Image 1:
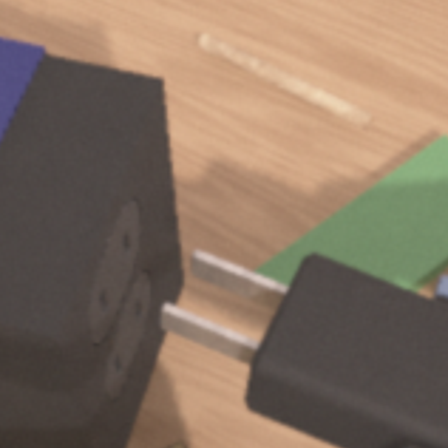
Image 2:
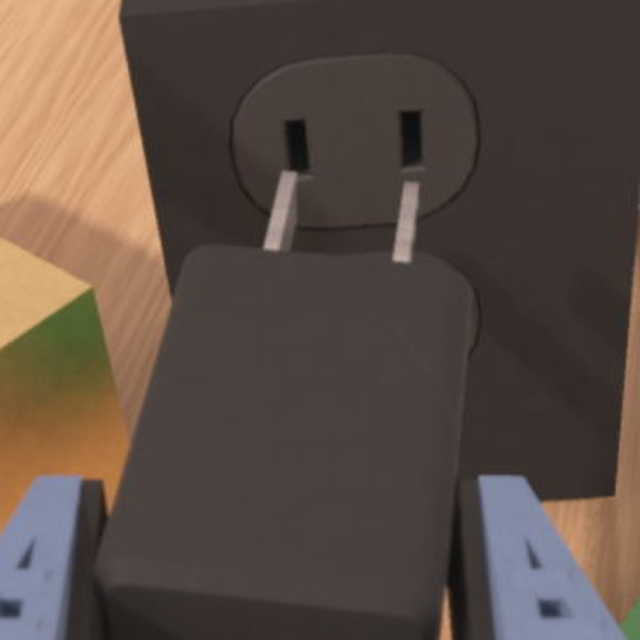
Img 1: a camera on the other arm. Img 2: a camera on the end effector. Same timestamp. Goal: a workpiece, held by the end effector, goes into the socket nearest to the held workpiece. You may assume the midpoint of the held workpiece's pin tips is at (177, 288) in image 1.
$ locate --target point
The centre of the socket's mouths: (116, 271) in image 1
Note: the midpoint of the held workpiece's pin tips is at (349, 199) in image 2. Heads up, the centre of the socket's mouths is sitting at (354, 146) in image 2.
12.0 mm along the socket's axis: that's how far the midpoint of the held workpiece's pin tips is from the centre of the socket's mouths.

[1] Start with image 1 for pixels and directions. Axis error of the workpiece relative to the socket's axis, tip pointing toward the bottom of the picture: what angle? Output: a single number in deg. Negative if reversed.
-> -9

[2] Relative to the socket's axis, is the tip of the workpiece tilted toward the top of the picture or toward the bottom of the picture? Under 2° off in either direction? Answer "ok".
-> Up

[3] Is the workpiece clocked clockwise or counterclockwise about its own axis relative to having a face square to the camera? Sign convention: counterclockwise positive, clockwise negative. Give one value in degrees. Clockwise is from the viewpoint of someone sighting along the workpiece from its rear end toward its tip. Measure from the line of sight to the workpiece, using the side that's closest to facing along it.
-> -31

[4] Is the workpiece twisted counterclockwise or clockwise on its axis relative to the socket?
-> Clockwise

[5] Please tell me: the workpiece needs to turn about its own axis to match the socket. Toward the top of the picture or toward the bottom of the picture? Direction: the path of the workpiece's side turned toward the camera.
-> Down

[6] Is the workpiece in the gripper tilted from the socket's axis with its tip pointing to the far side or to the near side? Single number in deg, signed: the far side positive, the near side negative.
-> 1

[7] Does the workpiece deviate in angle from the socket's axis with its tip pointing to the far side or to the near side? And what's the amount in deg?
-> 1° to the far side

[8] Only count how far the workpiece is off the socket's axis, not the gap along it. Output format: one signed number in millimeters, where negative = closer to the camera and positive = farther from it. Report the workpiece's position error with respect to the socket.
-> -1
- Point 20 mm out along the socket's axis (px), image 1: (221, 297)
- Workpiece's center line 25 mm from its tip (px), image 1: (306, 341)
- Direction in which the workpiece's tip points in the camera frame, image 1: [-0.91, -0.36, 0.19]
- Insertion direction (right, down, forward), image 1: [-0.96, -0.22, 0.17]
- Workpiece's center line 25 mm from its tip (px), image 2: (319, 363)
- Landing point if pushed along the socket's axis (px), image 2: (347, 138)
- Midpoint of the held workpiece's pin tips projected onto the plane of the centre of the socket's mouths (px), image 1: (114, 272)

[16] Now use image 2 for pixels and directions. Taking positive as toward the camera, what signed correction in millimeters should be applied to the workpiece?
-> -1 mm

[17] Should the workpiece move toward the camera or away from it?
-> away
